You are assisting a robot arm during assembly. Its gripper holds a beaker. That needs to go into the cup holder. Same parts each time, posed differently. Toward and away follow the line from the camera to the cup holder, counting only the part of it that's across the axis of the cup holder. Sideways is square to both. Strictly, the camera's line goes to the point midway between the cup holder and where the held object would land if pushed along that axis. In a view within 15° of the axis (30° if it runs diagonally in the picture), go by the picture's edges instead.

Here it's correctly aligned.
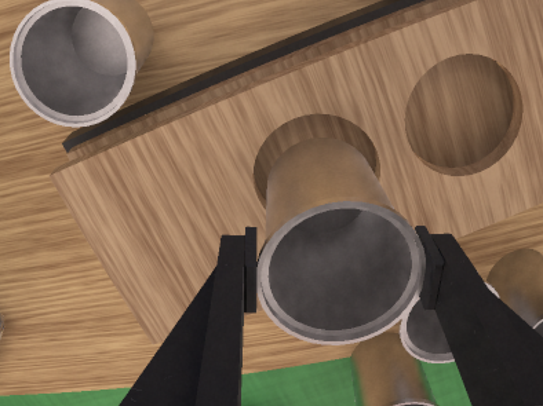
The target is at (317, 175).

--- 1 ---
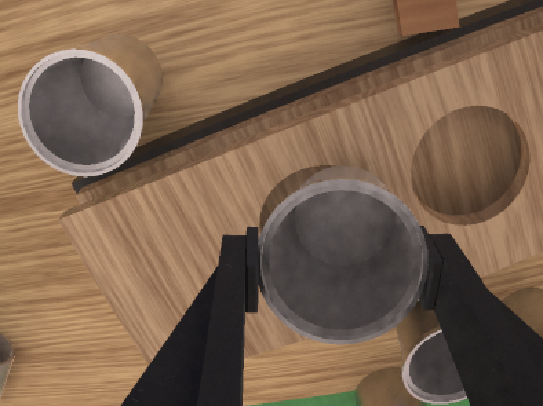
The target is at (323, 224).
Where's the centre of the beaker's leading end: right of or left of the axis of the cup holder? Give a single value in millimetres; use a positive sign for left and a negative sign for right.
-6
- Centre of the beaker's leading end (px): (343, 217)
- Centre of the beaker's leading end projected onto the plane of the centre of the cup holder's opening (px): (341, 209)
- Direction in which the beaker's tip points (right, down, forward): [0.19, -0.13, 0.97]
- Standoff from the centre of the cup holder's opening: 5 mm

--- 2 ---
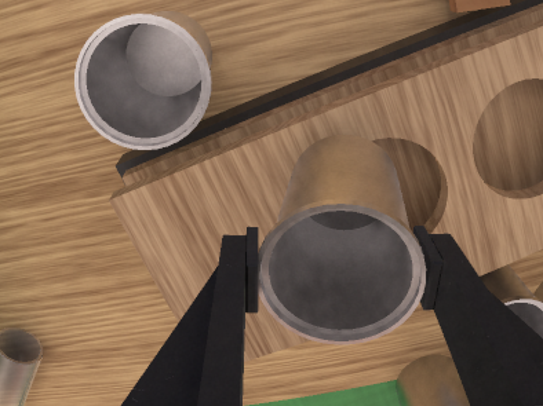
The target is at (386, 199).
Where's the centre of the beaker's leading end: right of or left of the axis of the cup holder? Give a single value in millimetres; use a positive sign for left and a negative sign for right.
9
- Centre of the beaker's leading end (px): (344, 184)
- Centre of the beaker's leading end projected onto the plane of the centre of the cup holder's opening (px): (342, 179)
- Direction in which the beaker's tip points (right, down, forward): [0.18, -0.41, 0.89]
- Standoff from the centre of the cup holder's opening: 4 mm

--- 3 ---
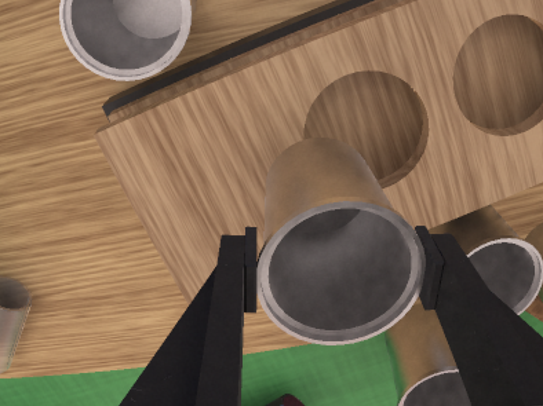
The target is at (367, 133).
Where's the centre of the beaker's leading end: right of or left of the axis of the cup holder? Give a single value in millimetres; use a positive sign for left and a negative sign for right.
18
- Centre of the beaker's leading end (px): (318, 188)
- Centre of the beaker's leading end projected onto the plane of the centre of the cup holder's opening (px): (314, 170)
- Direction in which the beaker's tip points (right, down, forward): [0.02, -0.38, 0.92]
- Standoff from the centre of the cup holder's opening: 12 mm

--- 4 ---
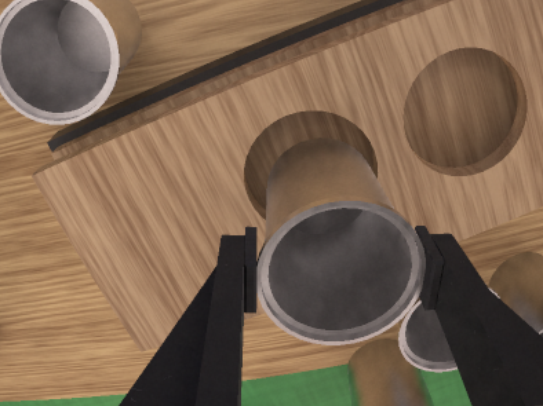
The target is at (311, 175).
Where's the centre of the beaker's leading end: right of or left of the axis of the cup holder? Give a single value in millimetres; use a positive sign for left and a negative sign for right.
-2
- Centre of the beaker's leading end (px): (320, 188)
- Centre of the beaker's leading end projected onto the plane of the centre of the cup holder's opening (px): (319, 186)
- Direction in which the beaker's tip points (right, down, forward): [0.03, -0.38, 0.93]
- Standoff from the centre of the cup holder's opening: 1 mm

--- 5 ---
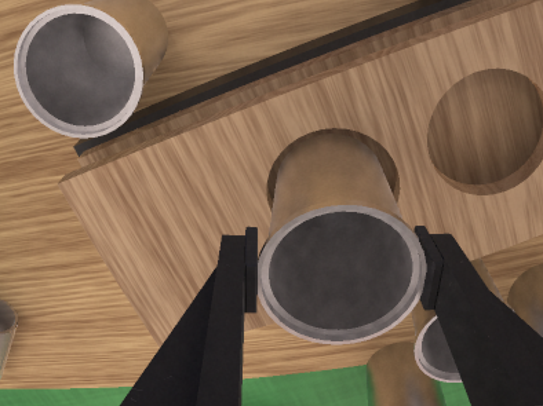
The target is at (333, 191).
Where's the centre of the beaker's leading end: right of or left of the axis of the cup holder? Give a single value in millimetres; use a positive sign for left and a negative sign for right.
1
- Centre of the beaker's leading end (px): (330, 183)
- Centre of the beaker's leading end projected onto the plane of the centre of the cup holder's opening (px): (330, 183)
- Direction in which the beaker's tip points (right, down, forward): [0.09, -0.42, 0.90]
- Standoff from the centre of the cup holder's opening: 0 mm

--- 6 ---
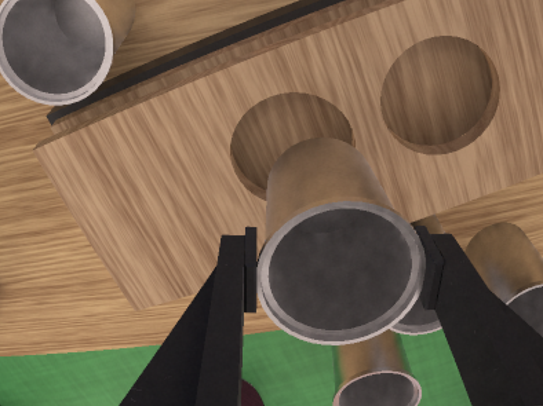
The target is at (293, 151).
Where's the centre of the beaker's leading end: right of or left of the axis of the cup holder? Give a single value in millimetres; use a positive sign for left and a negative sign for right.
-6
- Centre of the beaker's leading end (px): (320, 188)
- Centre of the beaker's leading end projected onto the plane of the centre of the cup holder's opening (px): (315, 163)
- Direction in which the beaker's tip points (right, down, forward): [0.03, -0.38, 0.92]
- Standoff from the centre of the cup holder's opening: 14 mm

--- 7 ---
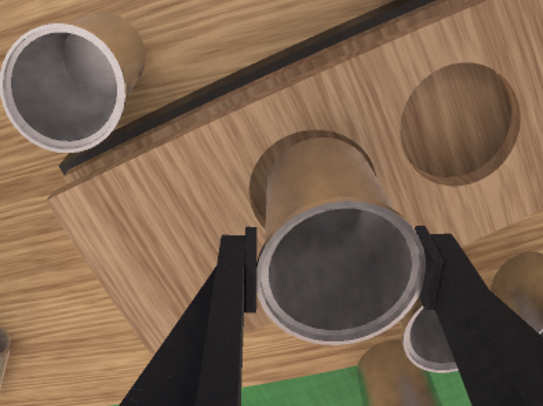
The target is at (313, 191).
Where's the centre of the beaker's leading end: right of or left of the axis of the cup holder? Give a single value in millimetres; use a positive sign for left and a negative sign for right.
-2
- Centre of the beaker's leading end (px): (320, 188)
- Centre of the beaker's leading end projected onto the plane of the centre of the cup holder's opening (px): (318, 179)
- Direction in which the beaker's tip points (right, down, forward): [0.03, -0.38, 0.92]
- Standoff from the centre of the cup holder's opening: 6 mm
